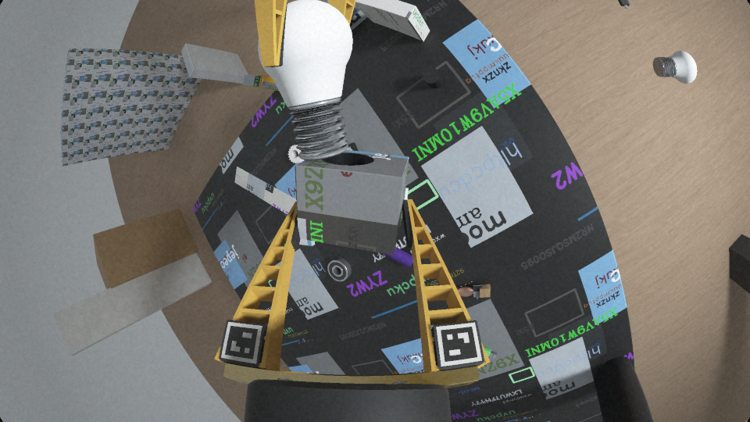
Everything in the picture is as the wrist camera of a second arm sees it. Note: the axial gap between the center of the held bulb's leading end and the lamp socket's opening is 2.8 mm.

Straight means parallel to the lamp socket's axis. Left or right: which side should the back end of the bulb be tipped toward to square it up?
Right
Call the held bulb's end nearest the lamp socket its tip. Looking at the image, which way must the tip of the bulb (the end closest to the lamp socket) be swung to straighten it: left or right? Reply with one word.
left
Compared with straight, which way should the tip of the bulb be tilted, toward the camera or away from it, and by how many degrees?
Toward the camera, 2°
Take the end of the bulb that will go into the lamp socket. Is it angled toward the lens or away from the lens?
Away from the lens
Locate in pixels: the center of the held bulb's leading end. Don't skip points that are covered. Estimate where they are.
(323, 152)
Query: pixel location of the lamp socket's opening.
(347, 158)
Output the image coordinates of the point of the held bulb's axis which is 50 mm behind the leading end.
(306, 52)
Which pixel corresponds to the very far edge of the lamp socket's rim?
(346, 152)
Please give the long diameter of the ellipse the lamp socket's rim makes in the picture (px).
53 px
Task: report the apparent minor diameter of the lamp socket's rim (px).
13 px
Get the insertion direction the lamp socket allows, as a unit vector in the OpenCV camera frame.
[-0.07, 0.91, 0.42]
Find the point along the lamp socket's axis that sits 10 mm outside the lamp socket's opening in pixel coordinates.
(348, 138)
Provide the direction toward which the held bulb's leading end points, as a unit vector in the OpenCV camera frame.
[0.12, 0.88, 0.47]
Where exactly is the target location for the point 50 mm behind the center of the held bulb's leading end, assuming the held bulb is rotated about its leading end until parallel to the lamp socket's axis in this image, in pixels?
(328, 50)
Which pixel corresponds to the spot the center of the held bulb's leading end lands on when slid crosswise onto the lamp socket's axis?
(347, 153)
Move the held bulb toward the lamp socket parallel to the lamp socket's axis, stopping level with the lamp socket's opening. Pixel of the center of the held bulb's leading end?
(323, 157)
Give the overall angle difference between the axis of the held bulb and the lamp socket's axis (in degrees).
12 deg
